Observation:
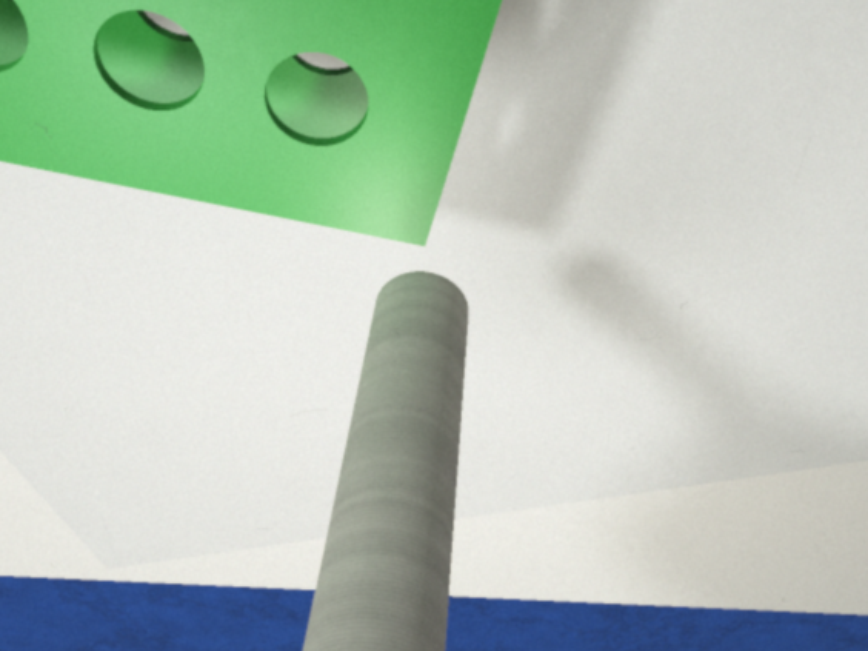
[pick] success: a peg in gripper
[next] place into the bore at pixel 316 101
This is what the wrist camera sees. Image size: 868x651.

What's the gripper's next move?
Swing the peg's rear end 5° to the right and 6° further from the camera, pivoting on its leading end. Shift the peg 17 mm to the left and 26 mm nearer to the camera. Then slide it straight in.
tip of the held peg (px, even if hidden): [422, 305]
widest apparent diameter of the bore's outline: 106 px
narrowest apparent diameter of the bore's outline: 92 px
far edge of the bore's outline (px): [316, 146]
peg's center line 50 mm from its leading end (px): [386, 569]
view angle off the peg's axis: 36°
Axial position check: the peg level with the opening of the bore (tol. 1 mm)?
no
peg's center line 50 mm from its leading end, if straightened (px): [422, 598]
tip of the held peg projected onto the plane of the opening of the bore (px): [422, 255]
